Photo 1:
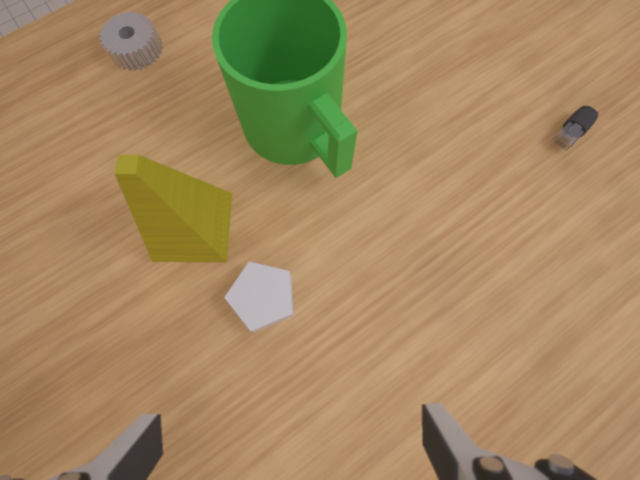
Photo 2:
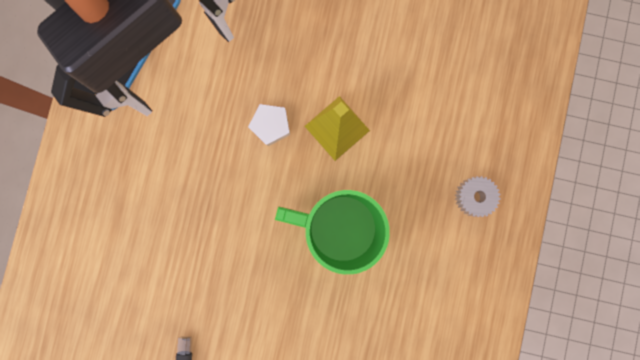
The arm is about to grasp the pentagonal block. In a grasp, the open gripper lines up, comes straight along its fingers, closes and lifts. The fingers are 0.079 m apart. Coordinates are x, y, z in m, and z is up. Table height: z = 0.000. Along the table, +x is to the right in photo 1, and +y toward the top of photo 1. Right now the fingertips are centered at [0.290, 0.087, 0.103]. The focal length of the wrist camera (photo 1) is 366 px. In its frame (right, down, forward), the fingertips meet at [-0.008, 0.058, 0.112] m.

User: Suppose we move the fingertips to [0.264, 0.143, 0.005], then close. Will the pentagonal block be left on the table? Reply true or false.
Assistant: false

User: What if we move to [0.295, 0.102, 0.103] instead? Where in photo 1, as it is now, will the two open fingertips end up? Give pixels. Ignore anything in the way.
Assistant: [182, 380] and [432, 371]

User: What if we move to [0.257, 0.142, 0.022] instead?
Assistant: [176, 292] and [317, 287]

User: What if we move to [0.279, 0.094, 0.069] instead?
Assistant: [172, 395] and [369, 388]

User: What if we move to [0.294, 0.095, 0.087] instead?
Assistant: [195, 398] and [418, 390]

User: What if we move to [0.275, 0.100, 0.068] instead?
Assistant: [164, 380] and [358, 373]

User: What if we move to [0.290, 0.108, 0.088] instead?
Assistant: [186, 361] and [406, 353]
